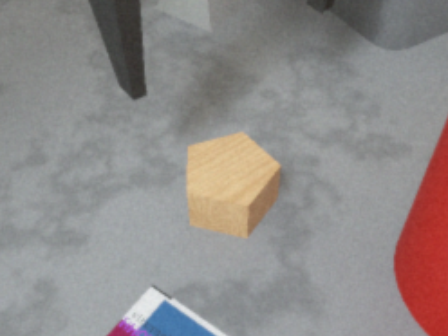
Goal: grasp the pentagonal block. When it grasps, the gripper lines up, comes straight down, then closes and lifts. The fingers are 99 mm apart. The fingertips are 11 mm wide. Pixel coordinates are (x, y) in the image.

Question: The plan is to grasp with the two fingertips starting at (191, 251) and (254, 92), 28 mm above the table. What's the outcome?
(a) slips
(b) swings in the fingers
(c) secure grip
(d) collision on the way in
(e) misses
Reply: e
